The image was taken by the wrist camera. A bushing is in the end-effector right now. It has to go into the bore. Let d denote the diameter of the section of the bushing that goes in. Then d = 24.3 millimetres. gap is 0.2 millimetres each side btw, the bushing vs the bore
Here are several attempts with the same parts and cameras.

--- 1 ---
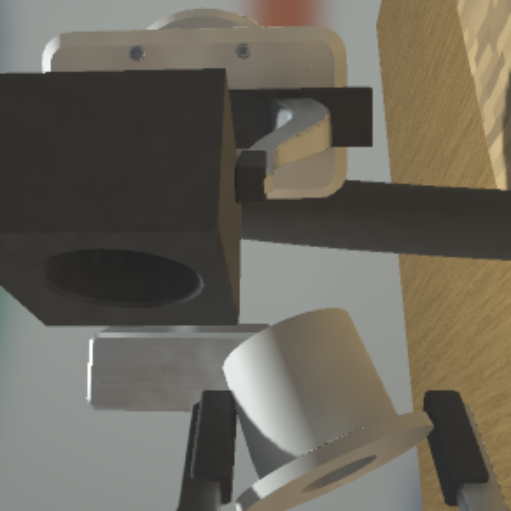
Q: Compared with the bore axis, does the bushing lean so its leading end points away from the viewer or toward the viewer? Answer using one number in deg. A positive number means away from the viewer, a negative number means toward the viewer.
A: 7

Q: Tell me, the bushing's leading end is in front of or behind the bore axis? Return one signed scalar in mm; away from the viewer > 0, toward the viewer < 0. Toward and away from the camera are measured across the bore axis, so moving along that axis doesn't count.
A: 15.6
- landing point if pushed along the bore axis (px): (287,317)

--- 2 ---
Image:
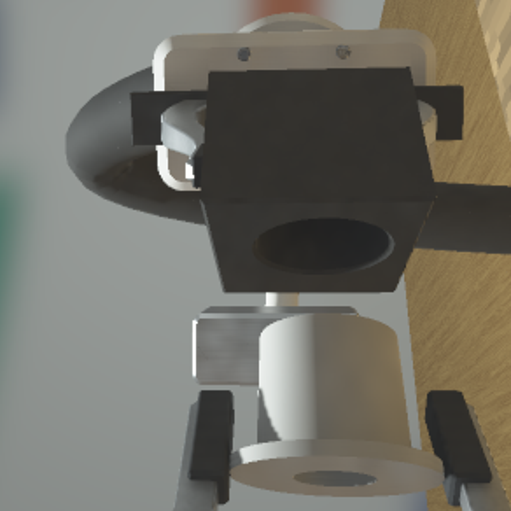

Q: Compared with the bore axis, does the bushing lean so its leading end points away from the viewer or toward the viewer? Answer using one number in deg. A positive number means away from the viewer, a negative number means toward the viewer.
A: 5

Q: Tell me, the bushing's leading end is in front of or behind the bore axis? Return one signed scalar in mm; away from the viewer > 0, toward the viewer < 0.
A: 6.0
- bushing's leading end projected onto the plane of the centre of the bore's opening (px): (322,261)

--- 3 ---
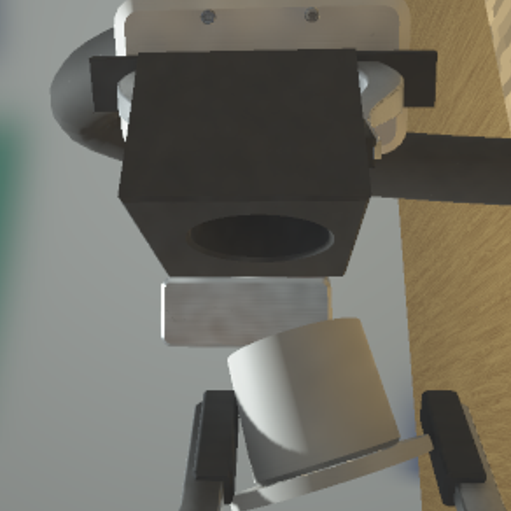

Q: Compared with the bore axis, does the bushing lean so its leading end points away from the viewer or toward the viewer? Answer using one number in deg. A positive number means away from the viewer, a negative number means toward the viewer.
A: 0

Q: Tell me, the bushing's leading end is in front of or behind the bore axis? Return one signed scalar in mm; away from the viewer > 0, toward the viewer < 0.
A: 9.2
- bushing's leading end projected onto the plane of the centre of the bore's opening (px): (292,256)

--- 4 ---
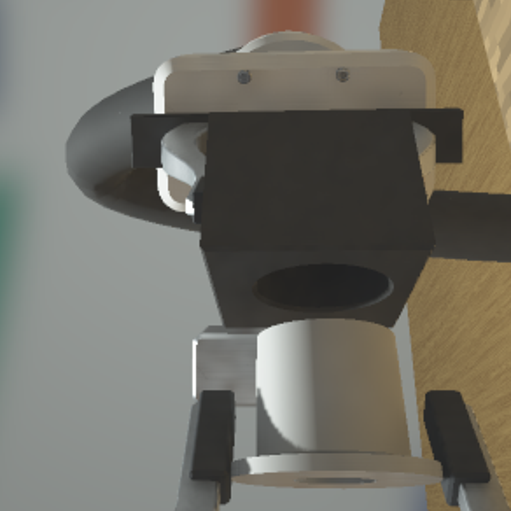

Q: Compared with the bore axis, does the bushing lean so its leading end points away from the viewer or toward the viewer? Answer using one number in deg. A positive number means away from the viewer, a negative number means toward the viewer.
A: 0

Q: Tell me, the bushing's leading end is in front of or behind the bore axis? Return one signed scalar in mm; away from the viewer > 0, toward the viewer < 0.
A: 0.0
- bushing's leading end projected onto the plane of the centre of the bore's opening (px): (322,290)

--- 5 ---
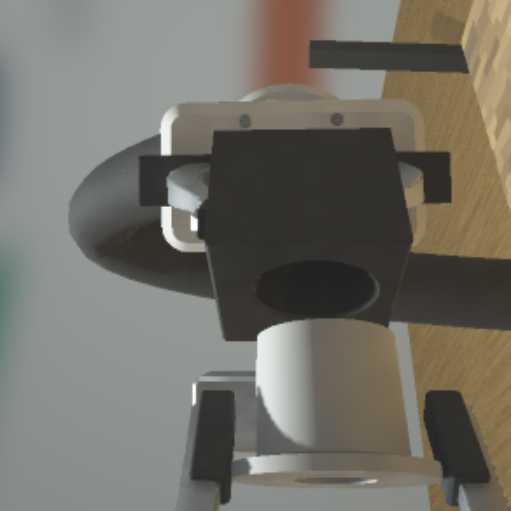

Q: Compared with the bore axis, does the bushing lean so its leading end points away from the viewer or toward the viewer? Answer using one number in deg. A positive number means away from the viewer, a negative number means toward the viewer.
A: -7

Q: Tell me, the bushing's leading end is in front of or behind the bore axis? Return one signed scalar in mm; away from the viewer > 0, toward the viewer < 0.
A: -8.6
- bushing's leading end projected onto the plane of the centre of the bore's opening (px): (320,272)

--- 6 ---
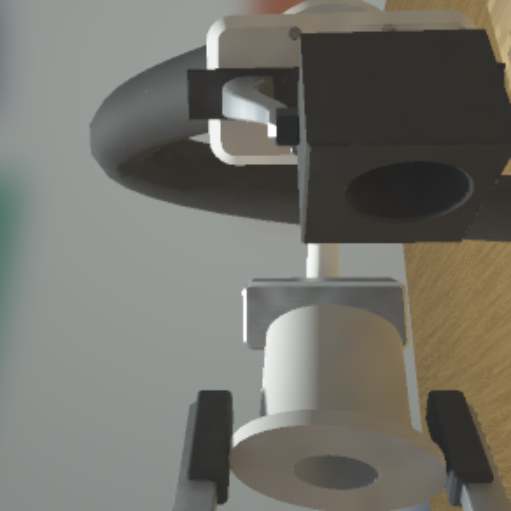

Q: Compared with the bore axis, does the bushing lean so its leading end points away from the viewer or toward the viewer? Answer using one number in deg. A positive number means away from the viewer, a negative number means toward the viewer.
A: 15

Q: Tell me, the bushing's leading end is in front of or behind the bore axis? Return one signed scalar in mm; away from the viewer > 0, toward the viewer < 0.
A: 1.4
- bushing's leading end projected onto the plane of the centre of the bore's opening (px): (323,205)
